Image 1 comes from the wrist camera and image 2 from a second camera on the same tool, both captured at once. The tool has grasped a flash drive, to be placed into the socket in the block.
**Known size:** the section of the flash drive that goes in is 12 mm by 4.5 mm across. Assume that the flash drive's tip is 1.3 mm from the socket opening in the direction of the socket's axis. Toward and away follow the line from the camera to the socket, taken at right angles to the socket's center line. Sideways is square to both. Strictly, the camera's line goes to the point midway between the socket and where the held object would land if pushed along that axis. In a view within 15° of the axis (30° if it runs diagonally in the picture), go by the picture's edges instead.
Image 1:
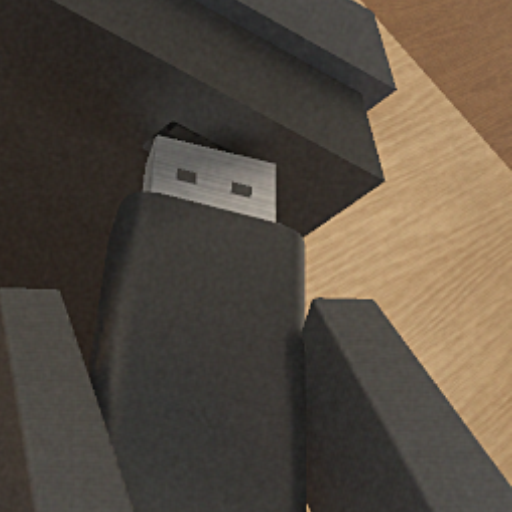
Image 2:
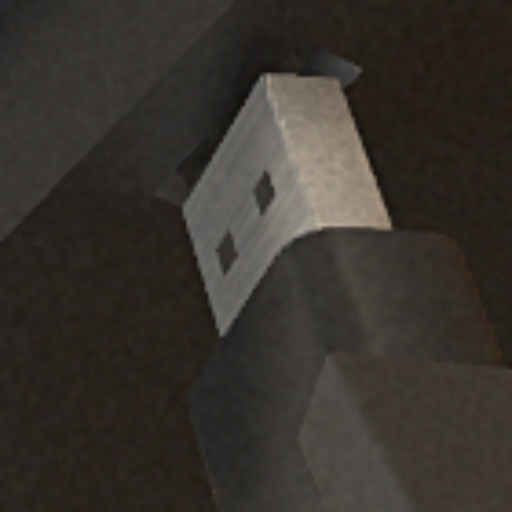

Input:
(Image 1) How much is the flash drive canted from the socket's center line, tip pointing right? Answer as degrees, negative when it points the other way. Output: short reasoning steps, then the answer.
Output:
Tip at (210, 164)
30 mm back along its center line: (193, 376)
If it were straight, that would be at (247, 407)
The difference has a component of 47.9 px left
At about 12.1 px/mm, that's 47.9 / 12.1 = 4.0 mm
Its tail end leans asin(4.0 / 30) = 8° that way, so its tip points right
Answer: 8
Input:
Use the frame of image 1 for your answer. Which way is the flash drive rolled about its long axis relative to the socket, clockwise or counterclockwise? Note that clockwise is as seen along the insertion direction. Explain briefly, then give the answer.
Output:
Across its tip, its midline runs from (150, 149) to (270, 179)
Matched to the socket, that would run from (163, 132) to (256, 196)
So it's rolled about 26° counterclockwise
Answer: Counterclockwise
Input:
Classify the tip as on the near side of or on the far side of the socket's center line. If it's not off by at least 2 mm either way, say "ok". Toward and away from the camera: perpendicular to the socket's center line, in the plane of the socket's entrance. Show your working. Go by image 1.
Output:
Image 1: tip at (210, 164), socket at (203, 159)
Image 2: tip at (257, 143), socket at (256, 132)
Let g be the gap along the axis, d the offset away from image 1's camera, and s the offset to the right in image 1
s ≈ 0.5 mm
In image 1 it looks 0.6 mm out along the axis: 0.72 g + 0.69 d = 0.6
In image 2 it looks -0.3 mm across the axis (right is positive): 0.94 d + 0.35 s = -0.3
Solving: g = 1.3 mm, d = -0.5 mm
Answer: ok
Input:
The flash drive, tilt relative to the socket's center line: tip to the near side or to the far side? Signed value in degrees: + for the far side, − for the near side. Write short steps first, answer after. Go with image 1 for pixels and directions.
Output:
Tip at (210, 164)
30 mm back along its center line: (193, 376)
If it were straight, that would be at (247, 407)
The difference has a component of 29.6 px to the near side
At about 6.79 px/mm, that's 29.6 / 6.79 = 4.4 mm
Its tail end leans asin(4.4 / 30) = 8° that way, so its tip points to the far side
Answer: 8
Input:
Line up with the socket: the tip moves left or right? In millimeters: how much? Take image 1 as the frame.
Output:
0.5 mm left
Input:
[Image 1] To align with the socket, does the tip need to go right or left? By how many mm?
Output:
0.5 mm left
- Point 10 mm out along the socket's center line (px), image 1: (214, 230)
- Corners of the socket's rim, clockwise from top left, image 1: (140, 146), (172, 120), (268, 171), (234, 196)
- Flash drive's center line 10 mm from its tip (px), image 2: (305, 289)
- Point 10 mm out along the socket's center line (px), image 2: (331, 254)
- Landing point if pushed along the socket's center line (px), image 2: (248, 128)
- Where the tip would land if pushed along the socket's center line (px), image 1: (208, 155)
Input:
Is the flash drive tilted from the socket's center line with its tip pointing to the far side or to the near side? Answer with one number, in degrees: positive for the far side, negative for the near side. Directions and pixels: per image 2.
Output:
-4
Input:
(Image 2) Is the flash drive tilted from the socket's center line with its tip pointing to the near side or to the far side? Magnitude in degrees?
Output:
4° to the near side
